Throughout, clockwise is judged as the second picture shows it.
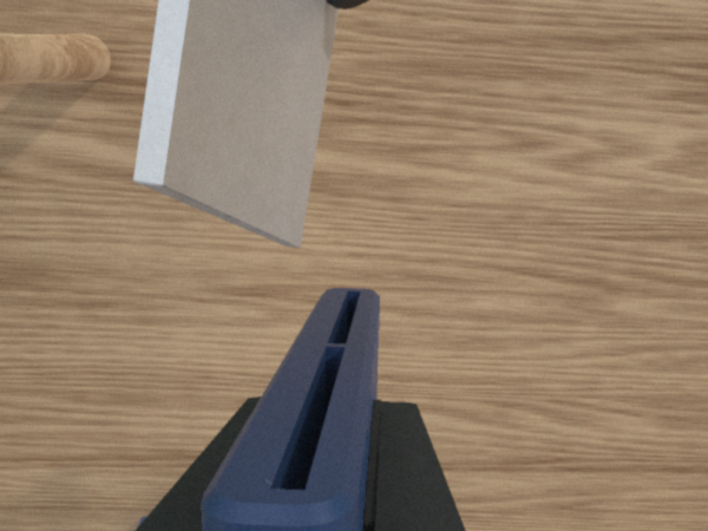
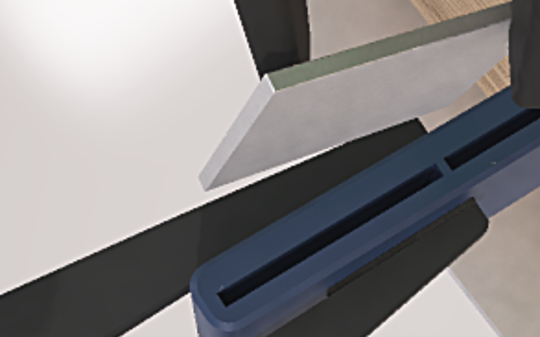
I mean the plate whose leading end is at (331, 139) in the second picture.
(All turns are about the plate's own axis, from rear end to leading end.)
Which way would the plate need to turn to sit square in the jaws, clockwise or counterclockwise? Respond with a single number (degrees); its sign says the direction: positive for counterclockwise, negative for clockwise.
-27.3
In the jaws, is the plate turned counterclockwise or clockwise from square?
Counterclockwise
